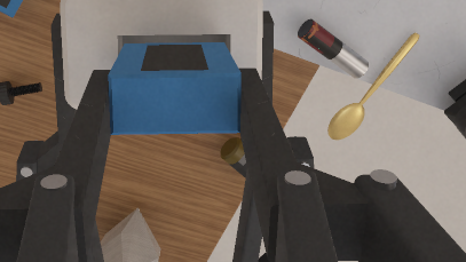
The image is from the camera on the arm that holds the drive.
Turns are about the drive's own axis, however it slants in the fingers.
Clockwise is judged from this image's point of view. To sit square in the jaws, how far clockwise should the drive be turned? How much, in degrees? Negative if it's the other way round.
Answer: 0
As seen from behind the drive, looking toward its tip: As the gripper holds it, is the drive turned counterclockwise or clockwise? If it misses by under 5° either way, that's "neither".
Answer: neither
